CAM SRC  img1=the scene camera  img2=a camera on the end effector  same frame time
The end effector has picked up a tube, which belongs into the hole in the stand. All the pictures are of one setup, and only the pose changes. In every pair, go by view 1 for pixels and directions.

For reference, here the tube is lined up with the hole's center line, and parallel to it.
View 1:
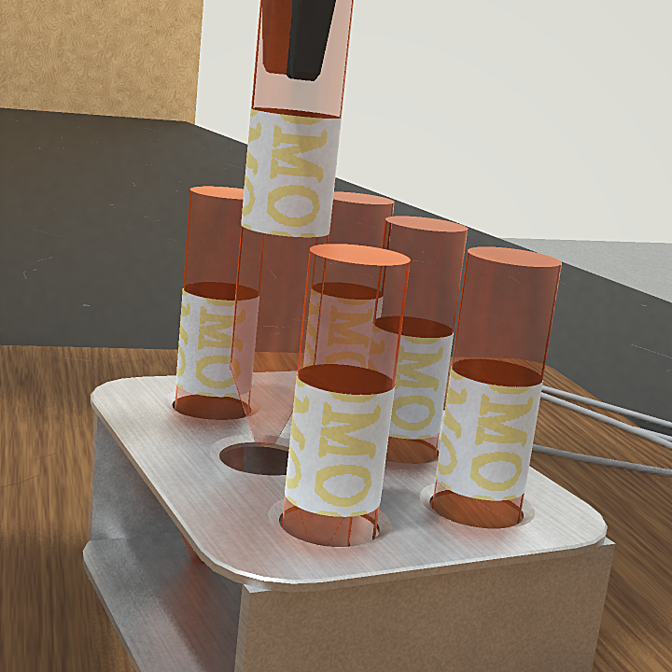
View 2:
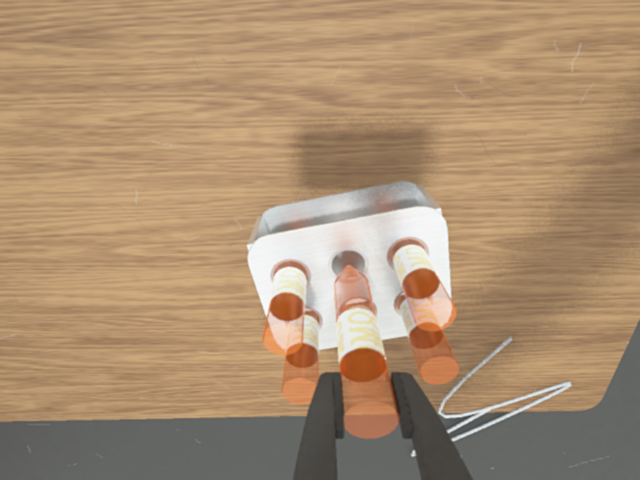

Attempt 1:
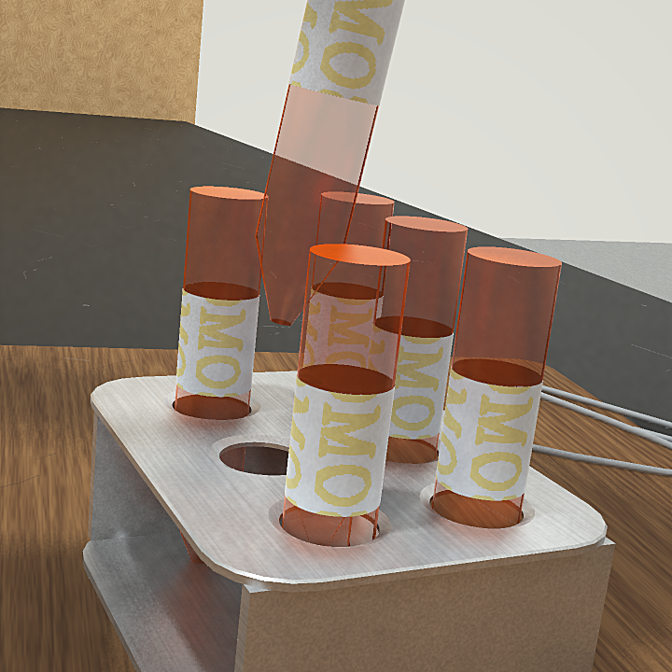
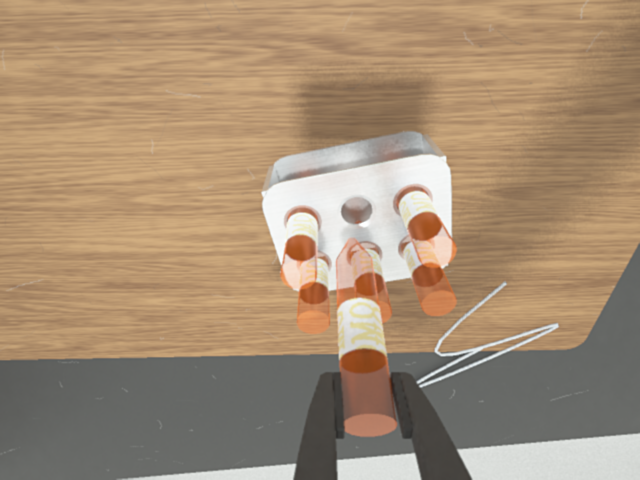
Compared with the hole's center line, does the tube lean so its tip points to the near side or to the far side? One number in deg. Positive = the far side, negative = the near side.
-1.1
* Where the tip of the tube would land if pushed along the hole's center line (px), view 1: [267, 463]
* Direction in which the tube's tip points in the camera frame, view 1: [-0.23, 0.95, 0.23]

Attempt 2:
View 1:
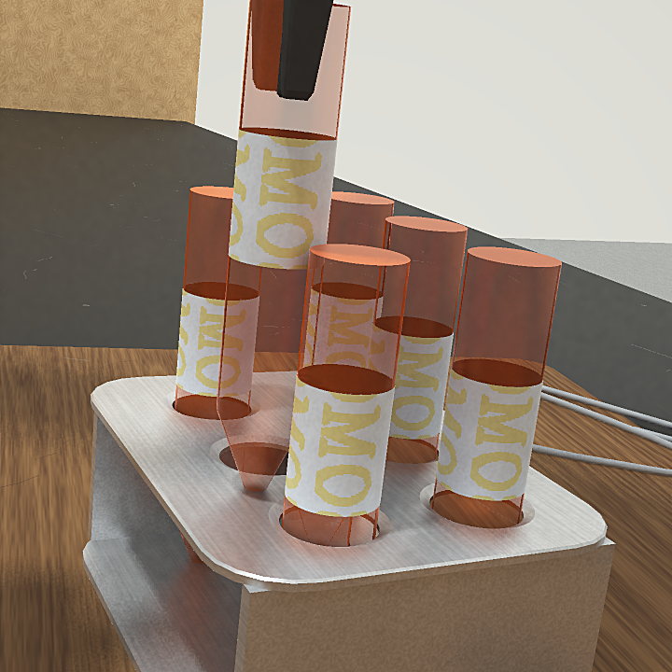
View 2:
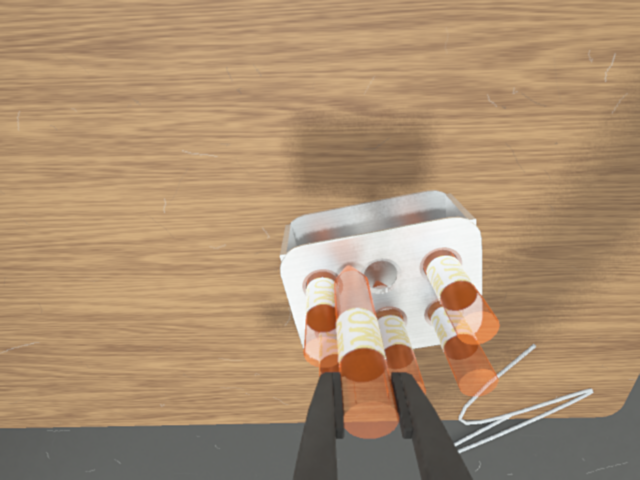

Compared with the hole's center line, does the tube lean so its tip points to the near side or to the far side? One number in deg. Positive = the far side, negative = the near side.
0.0
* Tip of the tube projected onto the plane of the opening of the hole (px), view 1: [255, 488]
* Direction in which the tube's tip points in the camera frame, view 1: [-0.11, 0.96, 0.26]

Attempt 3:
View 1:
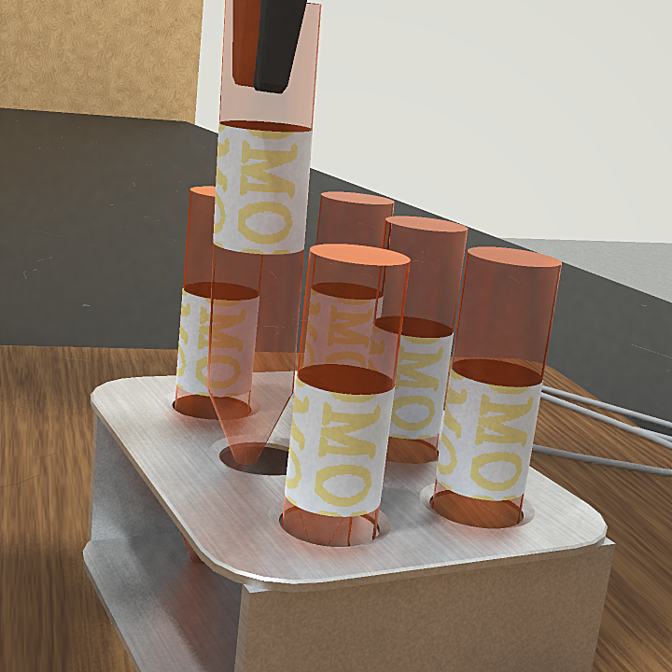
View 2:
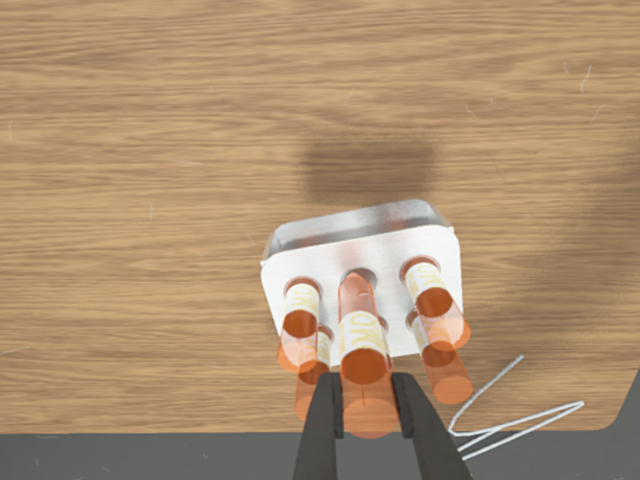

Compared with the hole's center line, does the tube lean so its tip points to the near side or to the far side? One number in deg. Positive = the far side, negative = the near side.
1.2
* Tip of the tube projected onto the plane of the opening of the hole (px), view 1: [245, 461]
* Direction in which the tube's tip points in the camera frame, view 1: [-0.08, 0.96, 0.28]
